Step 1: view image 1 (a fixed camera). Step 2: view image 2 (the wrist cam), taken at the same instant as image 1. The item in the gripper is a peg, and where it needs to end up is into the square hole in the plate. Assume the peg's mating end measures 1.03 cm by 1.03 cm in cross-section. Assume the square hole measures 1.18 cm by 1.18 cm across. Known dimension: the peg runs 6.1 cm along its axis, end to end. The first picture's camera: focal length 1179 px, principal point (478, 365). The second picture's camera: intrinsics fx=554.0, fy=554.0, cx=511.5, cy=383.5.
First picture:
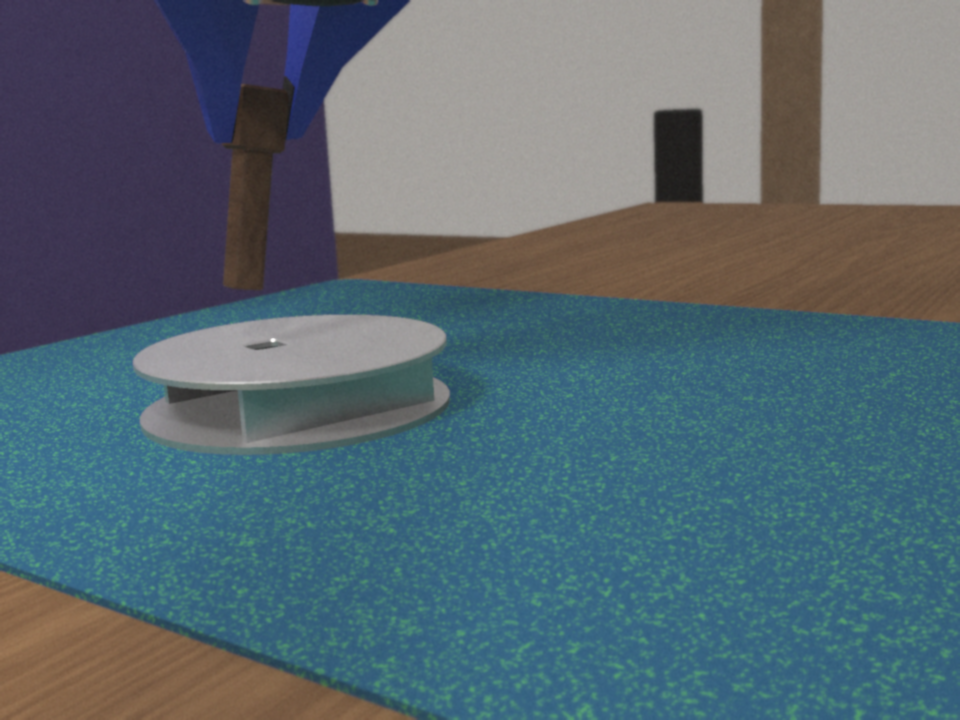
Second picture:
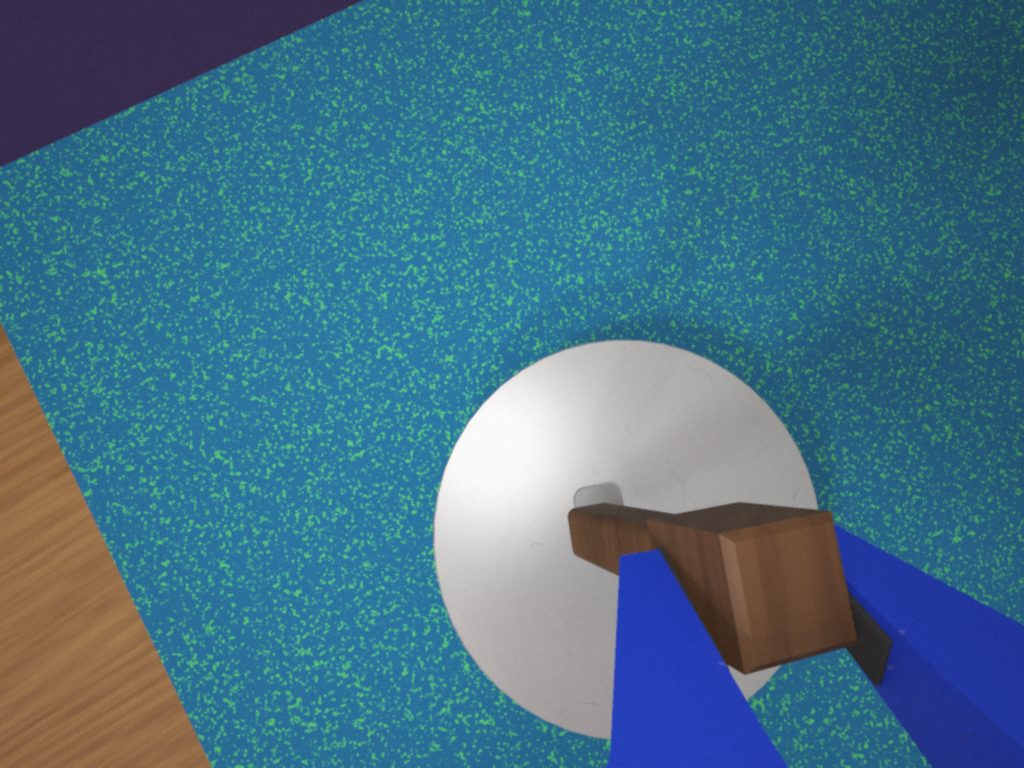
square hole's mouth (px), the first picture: (265, 344)
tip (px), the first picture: (243, 288)
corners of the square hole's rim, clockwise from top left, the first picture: (240, 344), (274, 338), (291, 343), (256, 350)
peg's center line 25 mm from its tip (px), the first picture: (248, 207)
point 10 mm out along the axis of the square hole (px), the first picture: (263, 313)
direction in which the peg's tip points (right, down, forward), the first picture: [-0.10, 0.99, 0.13]
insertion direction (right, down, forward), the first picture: [0.05, 0.97, 0.23]
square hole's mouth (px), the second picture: (601, 510)
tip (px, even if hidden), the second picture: (591, 529)
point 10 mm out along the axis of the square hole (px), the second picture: (610, 515)
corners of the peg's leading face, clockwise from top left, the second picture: (568, 511), (608, 504), (615, 547), (575, 555)
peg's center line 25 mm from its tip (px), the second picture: (644, 545)
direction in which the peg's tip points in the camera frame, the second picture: [-0.22, 0.15, 0.97]
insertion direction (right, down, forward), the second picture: [-0.04, 0.11, 0.99]
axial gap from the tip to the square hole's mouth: 19 mm
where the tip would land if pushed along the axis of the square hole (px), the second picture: (577, 518)
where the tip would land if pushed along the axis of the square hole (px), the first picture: (248, 347)

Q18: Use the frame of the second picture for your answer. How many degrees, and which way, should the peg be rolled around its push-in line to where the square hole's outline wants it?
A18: 3° counterclockwise.

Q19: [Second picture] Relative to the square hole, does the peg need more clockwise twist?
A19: No.

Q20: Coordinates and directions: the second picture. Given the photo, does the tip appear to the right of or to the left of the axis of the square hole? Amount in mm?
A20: 6 mm left

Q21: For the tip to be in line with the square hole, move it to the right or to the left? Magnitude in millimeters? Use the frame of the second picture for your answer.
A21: 6 mm right

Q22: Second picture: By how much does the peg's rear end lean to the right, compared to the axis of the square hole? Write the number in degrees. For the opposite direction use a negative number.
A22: 10

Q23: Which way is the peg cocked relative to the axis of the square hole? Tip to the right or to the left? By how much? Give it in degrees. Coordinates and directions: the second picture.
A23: 10 degrees left

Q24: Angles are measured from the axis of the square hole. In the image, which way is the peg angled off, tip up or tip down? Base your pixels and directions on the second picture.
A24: Tip down

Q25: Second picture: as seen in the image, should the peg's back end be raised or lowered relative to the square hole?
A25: it should be lowered.

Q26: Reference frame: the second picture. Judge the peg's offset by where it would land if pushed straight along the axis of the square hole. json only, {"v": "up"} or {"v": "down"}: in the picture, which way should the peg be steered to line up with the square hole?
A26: {"v": "up"}
